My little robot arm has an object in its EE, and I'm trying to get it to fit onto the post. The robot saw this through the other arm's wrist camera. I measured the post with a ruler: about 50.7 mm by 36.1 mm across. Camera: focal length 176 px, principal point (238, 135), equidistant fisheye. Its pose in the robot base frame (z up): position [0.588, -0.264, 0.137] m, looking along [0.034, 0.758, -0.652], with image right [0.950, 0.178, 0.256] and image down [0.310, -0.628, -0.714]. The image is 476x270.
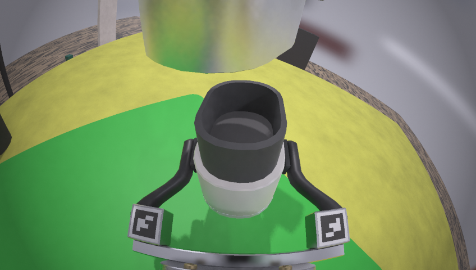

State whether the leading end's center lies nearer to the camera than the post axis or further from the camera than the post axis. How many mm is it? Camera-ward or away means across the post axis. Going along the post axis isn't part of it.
further, 1.5 mm
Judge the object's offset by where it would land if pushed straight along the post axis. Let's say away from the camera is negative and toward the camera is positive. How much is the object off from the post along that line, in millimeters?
-1.5 mm
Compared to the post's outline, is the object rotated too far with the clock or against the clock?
with
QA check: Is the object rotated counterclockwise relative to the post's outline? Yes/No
No
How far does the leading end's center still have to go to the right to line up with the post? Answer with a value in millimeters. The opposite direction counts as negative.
6.8
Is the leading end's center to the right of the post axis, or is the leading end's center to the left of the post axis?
left
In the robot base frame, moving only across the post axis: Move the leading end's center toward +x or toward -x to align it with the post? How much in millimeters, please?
+x, 6.8 mm
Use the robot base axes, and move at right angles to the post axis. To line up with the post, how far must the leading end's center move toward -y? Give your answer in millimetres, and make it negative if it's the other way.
0.2
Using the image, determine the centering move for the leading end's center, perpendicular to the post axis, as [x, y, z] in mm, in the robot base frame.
[6.8, -0.2, 1.6]
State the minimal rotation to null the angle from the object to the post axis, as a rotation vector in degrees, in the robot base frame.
[-6, -6, -2]
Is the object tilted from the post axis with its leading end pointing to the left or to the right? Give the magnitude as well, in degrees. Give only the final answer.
left, 5°
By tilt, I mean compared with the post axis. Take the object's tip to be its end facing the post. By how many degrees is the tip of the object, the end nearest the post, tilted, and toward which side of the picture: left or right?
5° to the left
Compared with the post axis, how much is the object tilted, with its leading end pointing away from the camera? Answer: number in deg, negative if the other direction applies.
8
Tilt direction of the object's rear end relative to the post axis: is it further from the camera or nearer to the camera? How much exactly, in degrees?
nearer, 8°
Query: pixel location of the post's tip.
(242, 105)
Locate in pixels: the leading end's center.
(226, 35)
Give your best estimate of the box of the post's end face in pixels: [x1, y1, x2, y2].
[195, 80, 286, 149]
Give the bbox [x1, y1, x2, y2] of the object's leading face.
[146, 18, 292, 73]
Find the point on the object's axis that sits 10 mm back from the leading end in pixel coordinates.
(228, 9)
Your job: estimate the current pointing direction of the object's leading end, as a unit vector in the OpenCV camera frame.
[-0.10, 0.63, 0.77]
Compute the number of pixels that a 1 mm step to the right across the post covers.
2.3
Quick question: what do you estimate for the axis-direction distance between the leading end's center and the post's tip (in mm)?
29.1 mm
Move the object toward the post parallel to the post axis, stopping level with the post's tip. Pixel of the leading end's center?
(227, 103)
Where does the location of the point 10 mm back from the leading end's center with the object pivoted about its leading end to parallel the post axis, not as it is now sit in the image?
(226, 8)
